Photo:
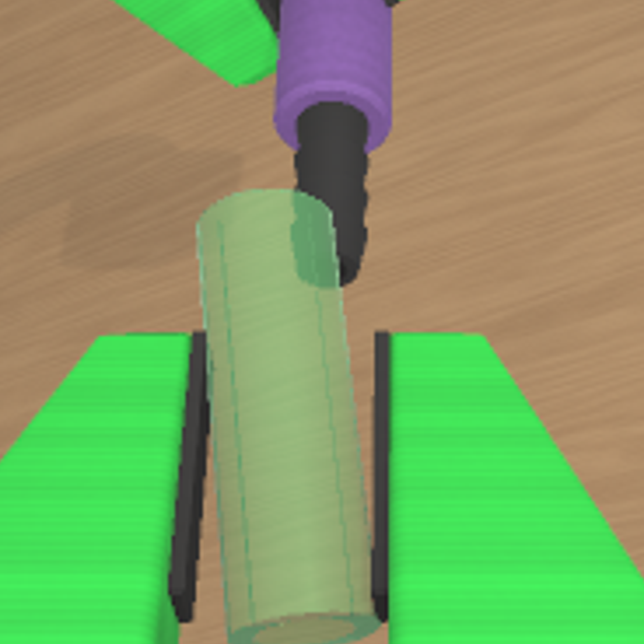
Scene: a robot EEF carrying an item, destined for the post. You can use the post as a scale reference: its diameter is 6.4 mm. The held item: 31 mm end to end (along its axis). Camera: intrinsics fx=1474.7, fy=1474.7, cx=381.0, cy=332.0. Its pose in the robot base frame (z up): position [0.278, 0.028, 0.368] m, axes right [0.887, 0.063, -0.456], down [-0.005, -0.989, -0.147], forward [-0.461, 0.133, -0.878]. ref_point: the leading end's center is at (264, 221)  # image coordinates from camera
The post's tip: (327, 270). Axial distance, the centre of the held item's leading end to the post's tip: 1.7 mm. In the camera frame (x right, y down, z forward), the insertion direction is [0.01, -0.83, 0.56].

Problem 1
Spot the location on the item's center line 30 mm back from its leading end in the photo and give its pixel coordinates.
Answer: (302, 615)
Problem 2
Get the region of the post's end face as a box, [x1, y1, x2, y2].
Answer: [296, 251, 358, 288]
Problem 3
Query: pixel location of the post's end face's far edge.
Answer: (326, 288)
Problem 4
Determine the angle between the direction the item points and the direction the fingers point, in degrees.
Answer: 12°
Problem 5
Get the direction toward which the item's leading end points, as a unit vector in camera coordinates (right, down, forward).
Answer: [-0.12, -0.90, 0.42]
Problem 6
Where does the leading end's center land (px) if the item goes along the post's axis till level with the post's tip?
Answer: (265, 203)
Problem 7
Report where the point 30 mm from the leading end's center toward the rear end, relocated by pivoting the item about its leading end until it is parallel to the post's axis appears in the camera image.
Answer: (239, 593)
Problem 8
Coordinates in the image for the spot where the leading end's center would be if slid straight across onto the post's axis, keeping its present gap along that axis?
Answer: (327, 287)
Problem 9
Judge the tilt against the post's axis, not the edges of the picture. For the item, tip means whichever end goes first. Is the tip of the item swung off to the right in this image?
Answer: No.
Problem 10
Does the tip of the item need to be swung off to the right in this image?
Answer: Yes.
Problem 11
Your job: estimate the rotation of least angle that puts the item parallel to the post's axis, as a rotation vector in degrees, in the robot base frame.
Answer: [-11, -4, -2]
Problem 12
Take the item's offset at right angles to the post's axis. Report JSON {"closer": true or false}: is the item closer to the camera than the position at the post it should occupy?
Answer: {"closer": true}
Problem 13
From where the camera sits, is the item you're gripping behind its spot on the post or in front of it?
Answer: In front
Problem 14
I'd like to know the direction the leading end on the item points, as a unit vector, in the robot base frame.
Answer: [-0.30, 0.94, -0.19]
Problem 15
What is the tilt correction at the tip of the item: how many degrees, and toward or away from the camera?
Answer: 8° away from the camera
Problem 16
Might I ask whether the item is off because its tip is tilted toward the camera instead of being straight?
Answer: Yes
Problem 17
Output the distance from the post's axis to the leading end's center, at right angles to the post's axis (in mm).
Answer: 9.5 mm
